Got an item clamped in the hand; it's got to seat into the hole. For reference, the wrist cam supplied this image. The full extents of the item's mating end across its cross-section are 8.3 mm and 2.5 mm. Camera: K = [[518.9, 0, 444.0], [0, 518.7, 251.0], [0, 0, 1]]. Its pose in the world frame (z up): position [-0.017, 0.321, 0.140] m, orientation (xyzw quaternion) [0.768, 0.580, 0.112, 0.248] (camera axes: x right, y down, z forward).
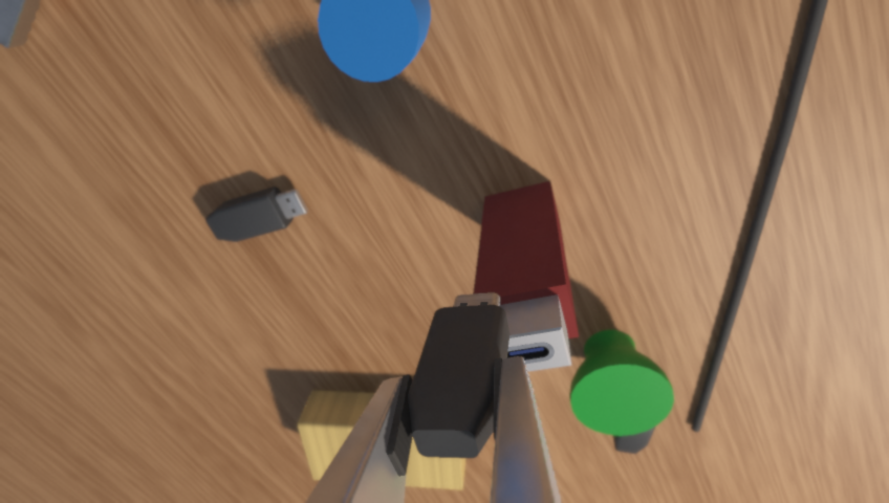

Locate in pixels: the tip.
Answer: [477, 298]
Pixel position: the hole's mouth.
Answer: [526, 354]
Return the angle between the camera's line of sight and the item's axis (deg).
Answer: 37.6°
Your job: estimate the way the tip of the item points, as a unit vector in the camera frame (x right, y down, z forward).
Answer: [0.18, -0.52, 0.83]
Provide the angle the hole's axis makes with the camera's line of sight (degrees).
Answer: 41.7°
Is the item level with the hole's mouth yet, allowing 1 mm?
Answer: yes
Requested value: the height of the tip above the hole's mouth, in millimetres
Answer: 0.4 mm
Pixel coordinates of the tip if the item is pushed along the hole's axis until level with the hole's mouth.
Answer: [477, 297]
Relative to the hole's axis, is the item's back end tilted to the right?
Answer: no
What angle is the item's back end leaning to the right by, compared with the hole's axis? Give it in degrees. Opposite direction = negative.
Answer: -4.0
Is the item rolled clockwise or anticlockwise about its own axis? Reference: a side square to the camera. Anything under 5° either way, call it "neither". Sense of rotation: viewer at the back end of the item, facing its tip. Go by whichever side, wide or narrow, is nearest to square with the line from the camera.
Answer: anticlockwise
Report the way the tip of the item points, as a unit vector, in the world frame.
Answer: [0.00, 0.07, -1.00]
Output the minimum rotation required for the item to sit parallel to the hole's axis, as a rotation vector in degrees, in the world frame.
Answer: [-4, 0, 0]
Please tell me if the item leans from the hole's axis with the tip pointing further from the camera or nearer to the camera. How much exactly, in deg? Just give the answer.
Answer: nearer, 1.0°
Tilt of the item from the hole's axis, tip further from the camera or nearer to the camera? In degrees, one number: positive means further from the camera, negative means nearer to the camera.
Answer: -1.0
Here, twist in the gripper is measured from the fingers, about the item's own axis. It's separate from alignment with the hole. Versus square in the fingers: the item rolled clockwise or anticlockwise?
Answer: clockwise
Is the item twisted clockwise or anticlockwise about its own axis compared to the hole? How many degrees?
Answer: clockwise, 5.9°
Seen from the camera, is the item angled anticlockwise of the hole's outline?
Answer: No
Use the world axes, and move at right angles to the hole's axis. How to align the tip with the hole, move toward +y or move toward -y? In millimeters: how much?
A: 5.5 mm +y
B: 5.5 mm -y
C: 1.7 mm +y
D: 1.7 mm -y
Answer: A
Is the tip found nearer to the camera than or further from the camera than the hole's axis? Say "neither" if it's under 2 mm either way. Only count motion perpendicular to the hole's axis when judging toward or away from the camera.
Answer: nearer
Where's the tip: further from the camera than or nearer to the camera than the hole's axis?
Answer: nearer
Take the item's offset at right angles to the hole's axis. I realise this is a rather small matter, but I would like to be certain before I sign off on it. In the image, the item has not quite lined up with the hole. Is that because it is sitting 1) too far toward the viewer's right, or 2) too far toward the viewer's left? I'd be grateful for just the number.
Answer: 2
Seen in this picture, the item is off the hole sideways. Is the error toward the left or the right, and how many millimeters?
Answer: Toward the left, 9.4 mm
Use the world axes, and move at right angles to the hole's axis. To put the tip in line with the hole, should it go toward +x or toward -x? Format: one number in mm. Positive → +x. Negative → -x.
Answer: 15.0
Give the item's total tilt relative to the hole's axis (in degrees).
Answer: 4.1°
